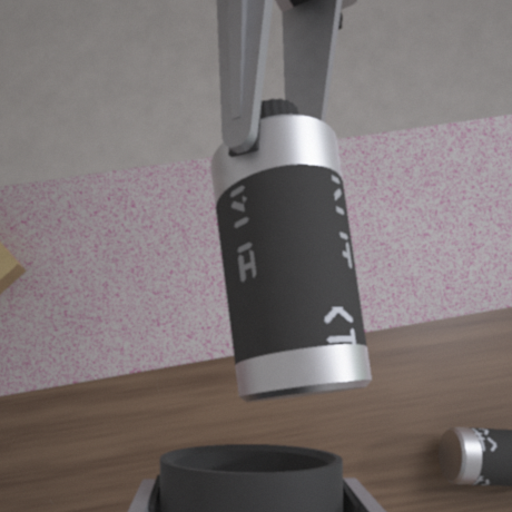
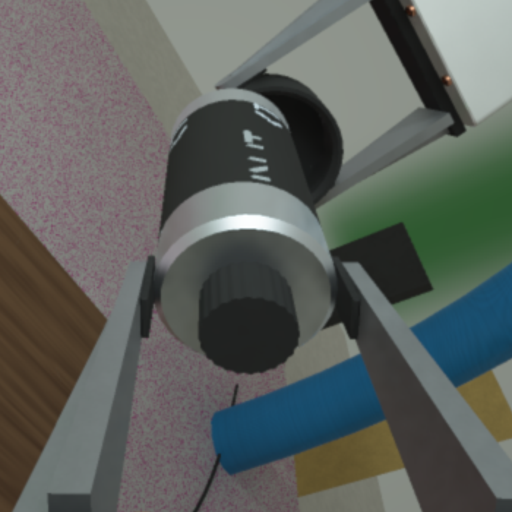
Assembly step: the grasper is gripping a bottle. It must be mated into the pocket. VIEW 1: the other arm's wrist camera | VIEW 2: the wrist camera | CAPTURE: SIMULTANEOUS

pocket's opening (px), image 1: (249, 455)
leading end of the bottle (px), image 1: (304, 394)
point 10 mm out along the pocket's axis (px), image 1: (249, 424)
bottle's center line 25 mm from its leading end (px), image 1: (294, 322)
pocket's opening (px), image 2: (273, 154)
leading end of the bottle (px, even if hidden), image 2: (229, 142)
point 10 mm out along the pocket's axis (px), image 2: (276, 163)
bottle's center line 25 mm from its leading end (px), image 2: (233, 175)
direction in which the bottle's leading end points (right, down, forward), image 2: [0.02, -0.41, 0.91]
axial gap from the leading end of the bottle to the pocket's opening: 18.9 mm
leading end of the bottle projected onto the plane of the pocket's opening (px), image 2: (227, 128)
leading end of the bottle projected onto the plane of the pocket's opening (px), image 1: (304, 451)
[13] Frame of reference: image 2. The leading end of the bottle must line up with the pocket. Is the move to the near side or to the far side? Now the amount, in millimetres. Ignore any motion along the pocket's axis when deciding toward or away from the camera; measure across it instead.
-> 15.8 mm to the far side
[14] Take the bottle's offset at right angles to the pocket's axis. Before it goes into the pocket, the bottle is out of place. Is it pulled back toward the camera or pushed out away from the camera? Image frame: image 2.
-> Pulled back
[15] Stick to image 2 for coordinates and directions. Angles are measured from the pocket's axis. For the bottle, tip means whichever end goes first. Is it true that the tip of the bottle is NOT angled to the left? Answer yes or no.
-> yes
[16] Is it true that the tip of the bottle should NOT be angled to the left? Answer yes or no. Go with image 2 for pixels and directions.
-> no
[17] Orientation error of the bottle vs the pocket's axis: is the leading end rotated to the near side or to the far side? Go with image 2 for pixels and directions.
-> near side
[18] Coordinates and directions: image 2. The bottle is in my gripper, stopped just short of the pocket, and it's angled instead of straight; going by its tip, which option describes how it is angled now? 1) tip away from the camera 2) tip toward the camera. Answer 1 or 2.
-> 2
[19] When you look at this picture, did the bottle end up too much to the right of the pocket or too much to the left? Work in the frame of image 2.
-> left
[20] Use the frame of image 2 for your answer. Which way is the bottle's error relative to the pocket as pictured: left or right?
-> Left
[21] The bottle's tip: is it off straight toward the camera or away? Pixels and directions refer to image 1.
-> Toward, by 3°.
